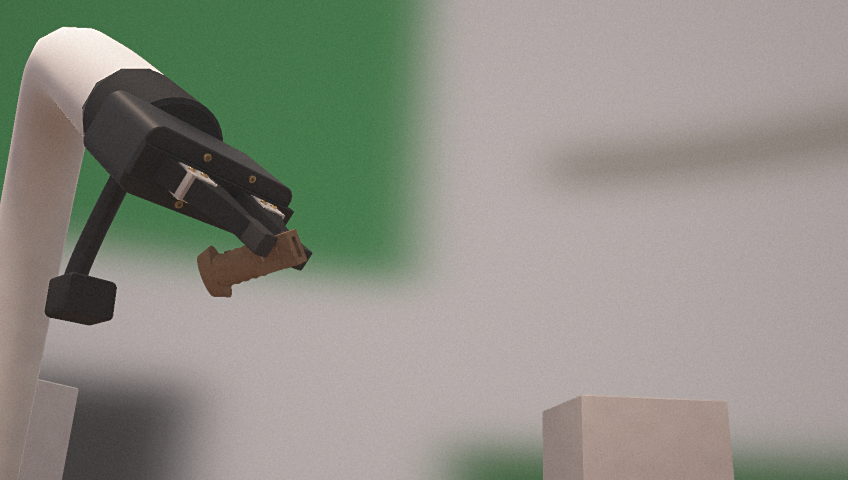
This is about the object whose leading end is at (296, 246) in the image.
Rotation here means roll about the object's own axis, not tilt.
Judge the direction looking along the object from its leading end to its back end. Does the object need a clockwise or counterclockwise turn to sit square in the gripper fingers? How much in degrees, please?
clockwise, 31°
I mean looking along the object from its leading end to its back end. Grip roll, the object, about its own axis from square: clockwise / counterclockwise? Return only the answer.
counterclockwise
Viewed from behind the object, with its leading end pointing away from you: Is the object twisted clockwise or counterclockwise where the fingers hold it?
clockwise
